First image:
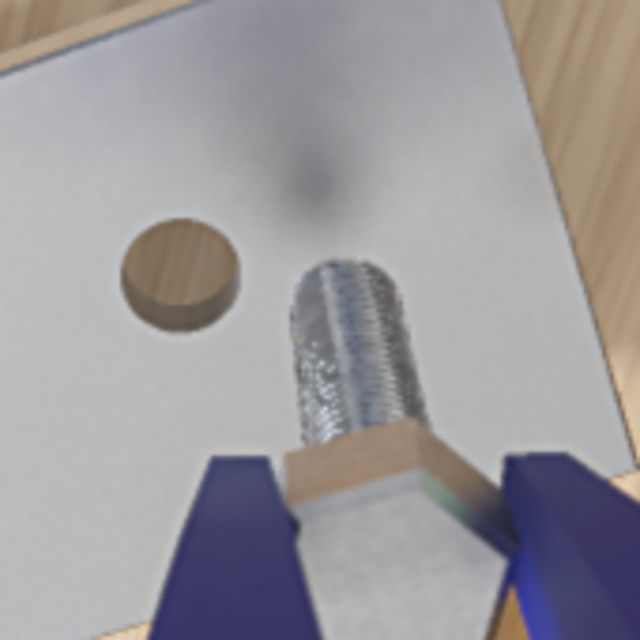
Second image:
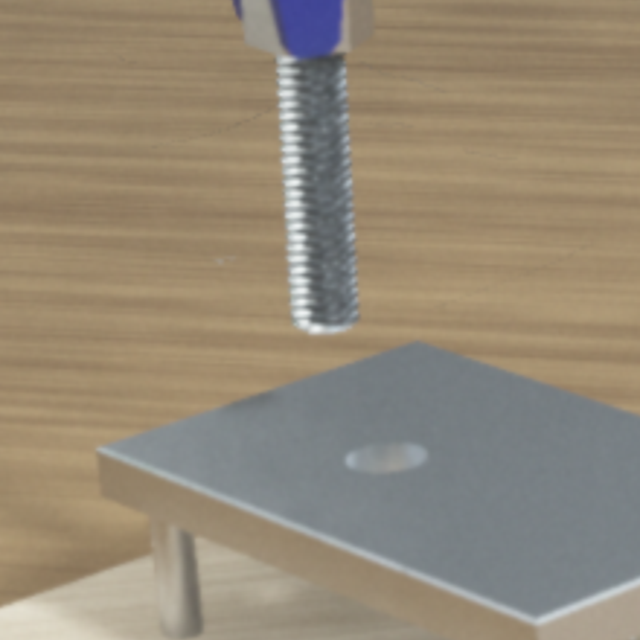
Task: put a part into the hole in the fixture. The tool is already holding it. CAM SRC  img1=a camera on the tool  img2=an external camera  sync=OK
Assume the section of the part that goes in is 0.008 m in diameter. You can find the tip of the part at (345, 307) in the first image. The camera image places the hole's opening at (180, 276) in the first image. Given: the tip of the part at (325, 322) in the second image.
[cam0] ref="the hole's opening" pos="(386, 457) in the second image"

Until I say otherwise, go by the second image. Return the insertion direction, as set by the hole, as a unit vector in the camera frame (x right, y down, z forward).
[0.05, 0.92, 0.39]
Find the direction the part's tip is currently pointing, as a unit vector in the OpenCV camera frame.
[0.02, 0.91, 0.41]
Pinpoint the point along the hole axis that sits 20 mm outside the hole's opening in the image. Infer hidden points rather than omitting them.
(372, 288)
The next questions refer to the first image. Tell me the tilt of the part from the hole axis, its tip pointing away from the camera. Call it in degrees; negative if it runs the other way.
-1
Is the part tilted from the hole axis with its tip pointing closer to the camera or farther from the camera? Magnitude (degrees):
closer, 1 deg
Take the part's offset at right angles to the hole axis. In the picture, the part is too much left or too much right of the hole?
Too much right
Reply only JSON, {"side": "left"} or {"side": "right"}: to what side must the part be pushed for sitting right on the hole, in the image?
{"side": "left"}
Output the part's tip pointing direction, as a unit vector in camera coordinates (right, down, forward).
[0.07, -0.43, 0.90]
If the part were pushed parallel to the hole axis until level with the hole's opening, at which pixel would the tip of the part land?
(330, 246)
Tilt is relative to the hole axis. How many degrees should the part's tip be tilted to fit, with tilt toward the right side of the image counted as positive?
-2°
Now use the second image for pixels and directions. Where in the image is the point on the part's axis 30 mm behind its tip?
(311, 66)
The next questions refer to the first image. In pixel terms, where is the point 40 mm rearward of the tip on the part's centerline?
(390, 590)
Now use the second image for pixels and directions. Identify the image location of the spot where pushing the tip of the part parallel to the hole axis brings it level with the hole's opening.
(335, 430)
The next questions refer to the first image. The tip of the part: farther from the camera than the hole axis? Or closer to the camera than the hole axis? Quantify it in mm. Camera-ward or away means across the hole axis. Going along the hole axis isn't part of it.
closer, 1 mm
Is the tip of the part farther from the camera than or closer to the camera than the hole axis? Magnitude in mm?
closer, 1 mm
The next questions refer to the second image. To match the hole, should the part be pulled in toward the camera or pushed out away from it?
Pulled in
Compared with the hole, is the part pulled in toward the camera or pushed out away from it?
Pushed out
